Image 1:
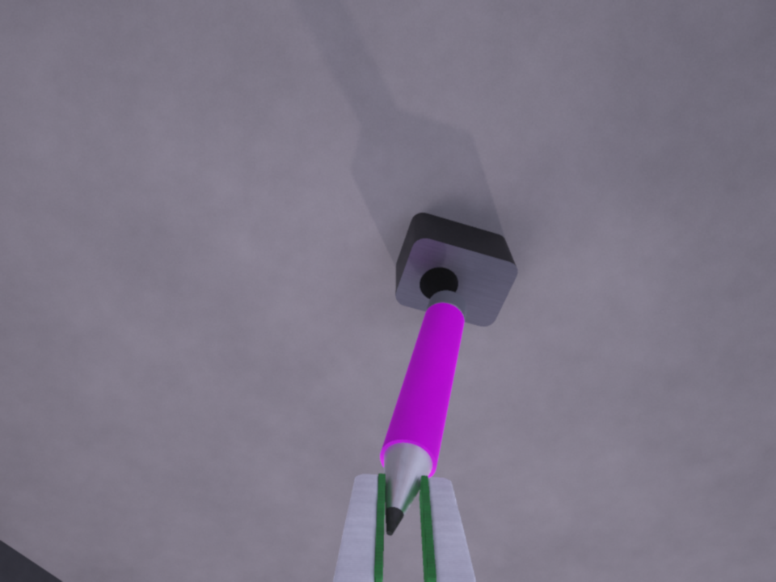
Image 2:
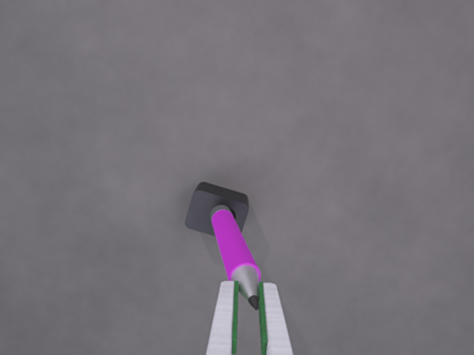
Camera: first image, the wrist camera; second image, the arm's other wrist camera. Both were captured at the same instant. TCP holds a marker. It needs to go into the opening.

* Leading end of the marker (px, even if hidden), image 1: [447, 306]
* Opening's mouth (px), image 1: [438, 284]
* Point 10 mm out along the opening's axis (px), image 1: [440, 294]
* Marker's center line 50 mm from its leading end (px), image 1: [431, 370]
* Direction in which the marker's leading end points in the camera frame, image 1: [0.23, -0.47, 0.85]
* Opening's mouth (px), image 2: [225, 216]
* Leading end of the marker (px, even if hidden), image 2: [220, 214]
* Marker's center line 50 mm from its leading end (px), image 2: [230, 240]
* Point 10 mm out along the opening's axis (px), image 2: [225, 220]
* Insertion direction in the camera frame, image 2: [0.02, -0.22, 0.97]
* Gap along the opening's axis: 11.1 mm
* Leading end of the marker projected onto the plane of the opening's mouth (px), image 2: [221, 210]
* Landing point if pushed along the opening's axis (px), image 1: [445, 294]
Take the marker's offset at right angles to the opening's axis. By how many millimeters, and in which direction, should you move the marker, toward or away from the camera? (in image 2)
4.9 mm away from the camera
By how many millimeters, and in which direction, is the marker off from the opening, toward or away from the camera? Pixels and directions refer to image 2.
4.9 mm toward the camera
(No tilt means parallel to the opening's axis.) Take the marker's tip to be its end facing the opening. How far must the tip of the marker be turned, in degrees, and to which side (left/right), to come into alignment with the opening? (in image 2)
12 degrees, right
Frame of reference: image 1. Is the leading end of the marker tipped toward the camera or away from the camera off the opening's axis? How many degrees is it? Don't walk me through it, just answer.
Away, 3 deg
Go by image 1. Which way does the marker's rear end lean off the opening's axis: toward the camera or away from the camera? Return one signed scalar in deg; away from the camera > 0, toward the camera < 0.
-3
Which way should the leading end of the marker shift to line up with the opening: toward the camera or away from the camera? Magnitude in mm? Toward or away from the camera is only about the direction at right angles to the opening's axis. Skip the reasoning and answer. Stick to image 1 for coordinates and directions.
Toward, 6.1 mm
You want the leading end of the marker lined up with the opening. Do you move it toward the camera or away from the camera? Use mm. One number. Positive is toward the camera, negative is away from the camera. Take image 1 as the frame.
6.1
